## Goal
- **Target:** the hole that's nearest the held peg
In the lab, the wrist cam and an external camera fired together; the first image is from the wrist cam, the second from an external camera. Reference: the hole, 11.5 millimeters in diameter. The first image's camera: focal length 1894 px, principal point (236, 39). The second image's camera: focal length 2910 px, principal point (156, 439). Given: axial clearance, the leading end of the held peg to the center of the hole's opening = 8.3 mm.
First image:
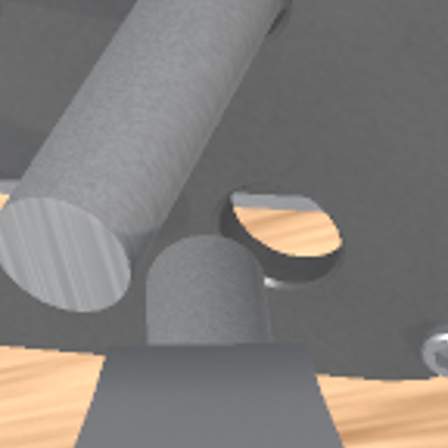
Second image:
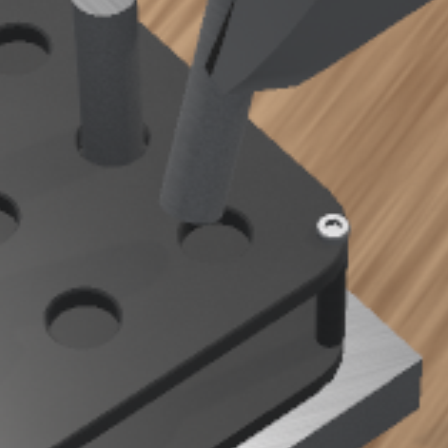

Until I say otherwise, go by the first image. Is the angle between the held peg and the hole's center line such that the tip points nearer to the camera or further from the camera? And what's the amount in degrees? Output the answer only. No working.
Further, 18°
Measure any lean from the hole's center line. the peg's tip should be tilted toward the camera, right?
yes
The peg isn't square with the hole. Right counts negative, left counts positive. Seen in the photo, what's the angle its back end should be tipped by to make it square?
16°
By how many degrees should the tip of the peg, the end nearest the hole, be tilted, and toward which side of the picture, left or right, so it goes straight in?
16° to the right
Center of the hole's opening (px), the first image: (277, 238)
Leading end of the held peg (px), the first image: (205, 285)
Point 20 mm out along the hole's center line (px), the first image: (204, 394)
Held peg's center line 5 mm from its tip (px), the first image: (207, 317)
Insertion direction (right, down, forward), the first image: [0.32, -0.56, 0.76]
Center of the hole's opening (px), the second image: (215, 234)
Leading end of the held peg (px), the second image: (191, 206)
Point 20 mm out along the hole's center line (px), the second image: (213, 150)
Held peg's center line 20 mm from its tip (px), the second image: (218, 95)
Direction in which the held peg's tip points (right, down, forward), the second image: [-0.21, 0.81, 0.54]
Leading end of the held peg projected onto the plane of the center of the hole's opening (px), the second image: (192, 241)
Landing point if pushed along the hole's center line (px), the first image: (235, 224)
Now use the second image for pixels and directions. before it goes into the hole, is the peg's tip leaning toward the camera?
yes
